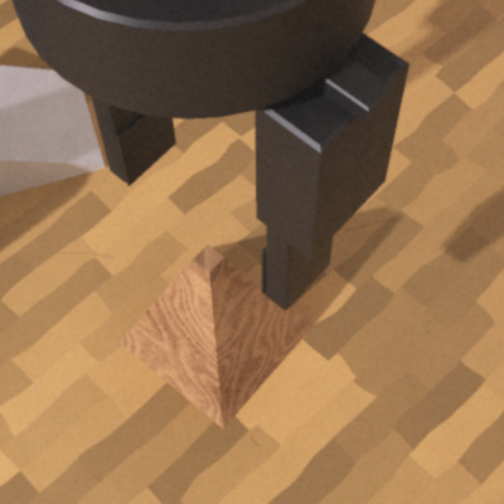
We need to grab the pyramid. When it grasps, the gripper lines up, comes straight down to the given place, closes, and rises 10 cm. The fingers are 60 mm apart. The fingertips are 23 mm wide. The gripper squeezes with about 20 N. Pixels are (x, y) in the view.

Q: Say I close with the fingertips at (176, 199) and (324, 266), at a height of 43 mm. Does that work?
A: No.
